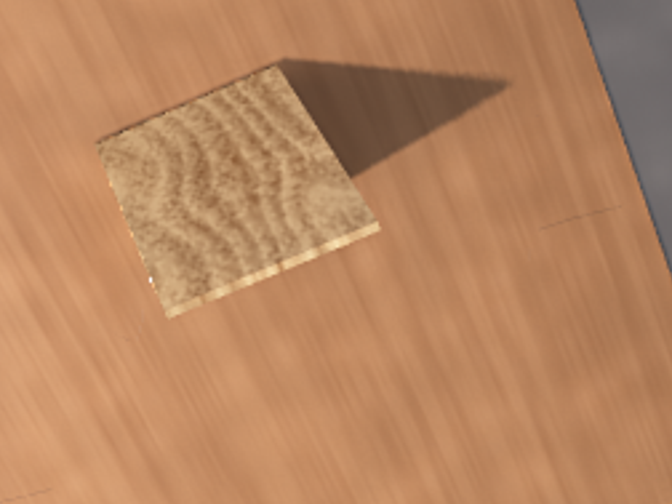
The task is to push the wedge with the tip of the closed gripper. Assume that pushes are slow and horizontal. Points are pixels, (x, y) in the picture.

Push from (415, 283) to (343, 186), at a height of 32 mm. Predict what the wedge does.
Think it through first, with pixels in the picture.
In the picture, it goes mostly up.
The center of mass is at (227, 199). Projected to the push's height, it's at (237, 208).
The push's line passes right of the center of mass.
Pushing up, right of the center of mass, turns it counterclockwise.
Answer: It slides, and turns counterclockwise by about 40° (seen from above).
